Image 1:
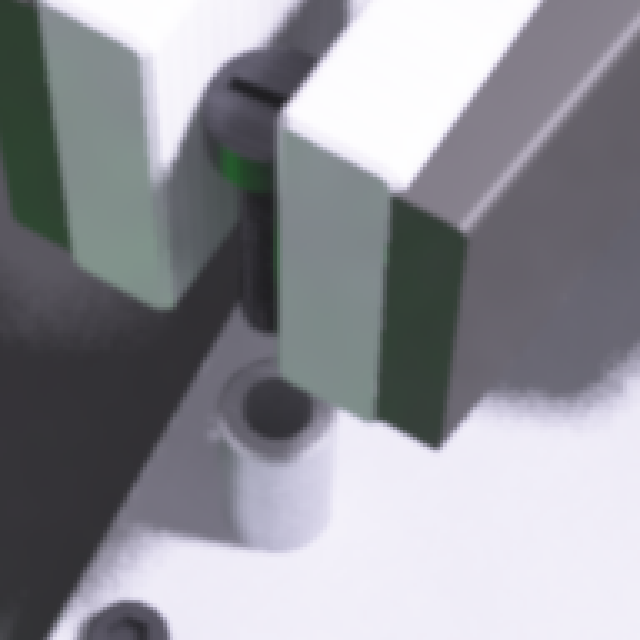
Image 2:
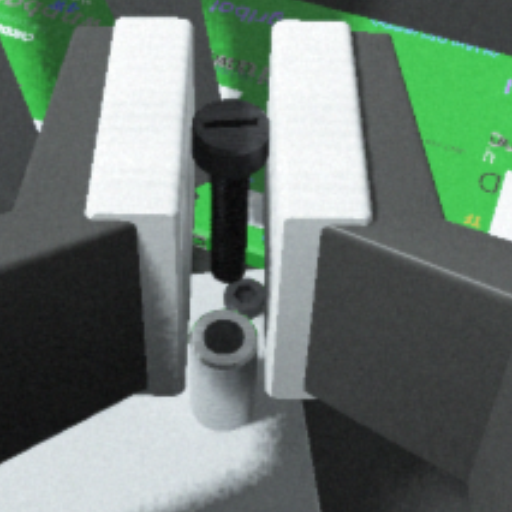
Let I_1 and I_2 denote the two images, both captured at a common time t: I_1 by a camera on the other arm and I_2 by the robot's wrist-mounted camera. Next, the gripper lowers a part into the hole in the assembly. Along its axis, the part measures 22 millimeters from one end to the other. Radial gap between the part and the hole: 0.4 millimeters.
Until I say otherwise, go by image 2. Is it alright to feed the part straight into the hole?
Yes. It's lined up and straight, so push it straight in.
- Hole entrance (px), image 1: (277, 408)
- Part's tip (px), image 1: (272, 309)
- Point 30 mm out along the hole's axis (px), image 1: (278, 147)
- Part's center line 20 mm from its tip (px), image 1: (272, 120)
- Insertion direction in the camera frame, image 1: [0.01, 0.46, 0.89]
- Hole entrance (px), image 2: (223, 336)
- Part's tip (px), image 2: (228, 269)
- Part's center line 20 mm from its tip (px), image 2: (230, 138)
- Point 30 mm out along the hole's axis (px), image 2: (226, 157)
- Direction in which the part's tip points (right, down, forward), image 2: [-0.01, 0.76, 0.65]
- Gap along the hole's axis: 12.5 mm
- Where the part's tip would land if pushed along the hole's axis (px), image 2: (226, 336)
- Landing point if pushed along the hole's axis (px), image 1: (272, 406)
